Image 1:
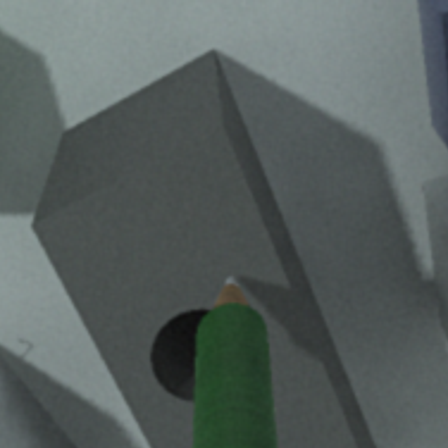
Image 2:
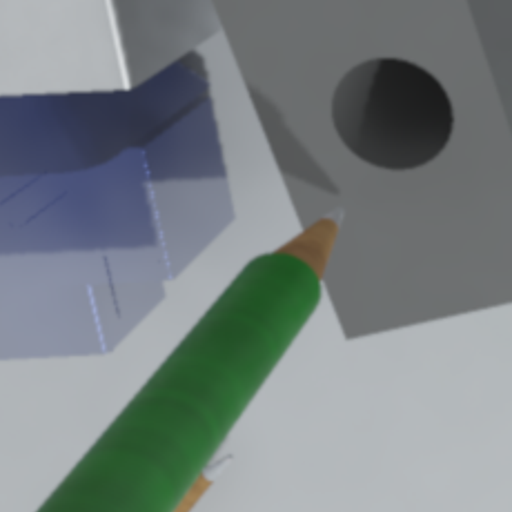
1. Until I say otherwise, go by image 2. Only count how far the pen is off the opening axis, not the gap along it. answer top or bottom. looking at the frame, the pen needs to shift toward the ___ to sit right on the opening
top

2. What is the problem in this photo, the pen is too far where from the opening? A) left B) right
A

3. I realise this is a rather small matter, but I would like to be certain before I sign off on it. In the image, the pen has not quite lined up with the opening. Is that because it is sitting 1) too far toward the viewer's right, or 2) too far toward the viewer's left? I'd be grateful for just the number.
2

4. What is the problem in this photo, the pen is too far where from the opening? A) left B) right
A
